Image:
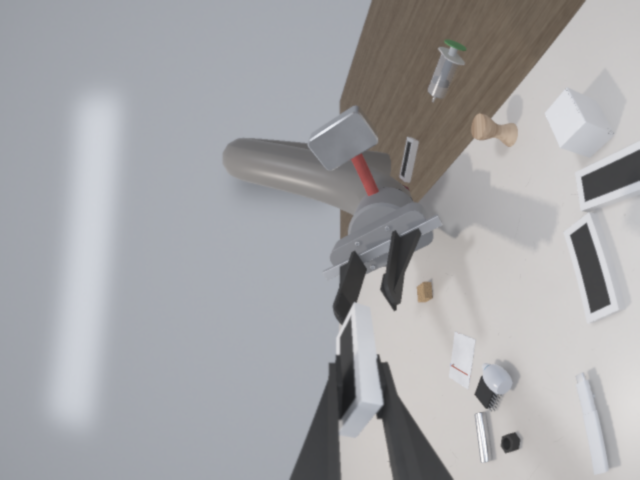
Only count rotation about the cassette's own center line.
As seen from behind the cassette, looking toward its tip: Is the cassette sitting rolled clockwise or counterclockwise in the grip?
Clockwise
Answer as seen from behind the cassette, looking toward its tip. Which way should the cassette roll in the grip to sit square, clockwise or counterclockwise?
Counterclockwise
